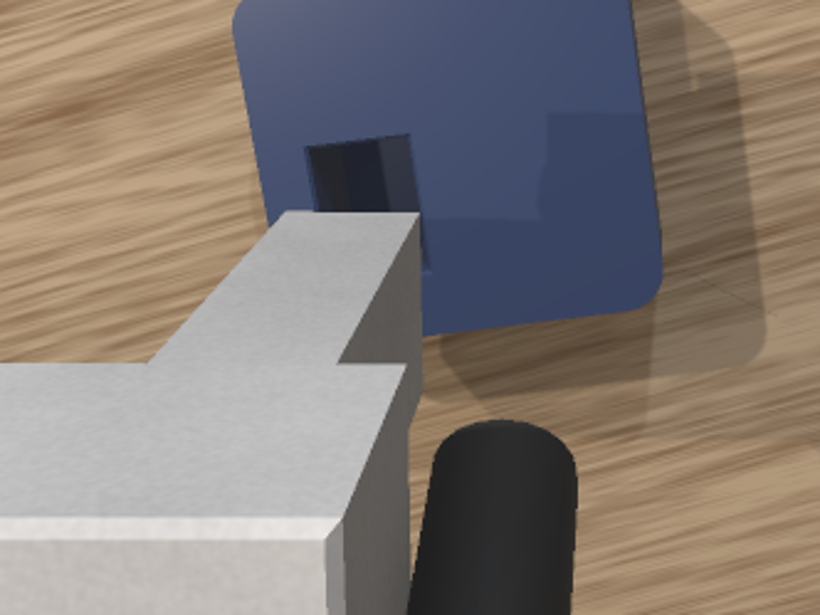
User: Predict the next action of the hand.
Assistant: Turn the grasped insert 8° counterclockwise, as seen from its rear end. Move the grasped insert 13 mm left and 8 mm toward the bottom of the picture. Then slide it straight in.
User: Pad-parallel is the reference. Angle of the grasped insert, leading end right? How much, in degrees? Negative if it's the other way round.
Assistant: -1
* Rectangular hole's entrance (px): (369, 211)
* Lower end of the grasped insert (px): (355, 302)
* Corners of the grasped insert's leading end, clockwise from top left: (285, 211), (419, 212), (423, 391), (292, 390)
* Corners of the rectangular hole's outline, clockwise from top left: (307, 149), (407, 137), (429, 271), (331, 283)
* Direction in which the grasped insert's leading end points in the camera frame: [-0.03, -0.19, 0.98]
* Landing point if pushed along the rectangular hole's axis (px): (439, 166)
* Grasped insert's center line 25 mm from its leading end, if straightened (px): (311, 373)
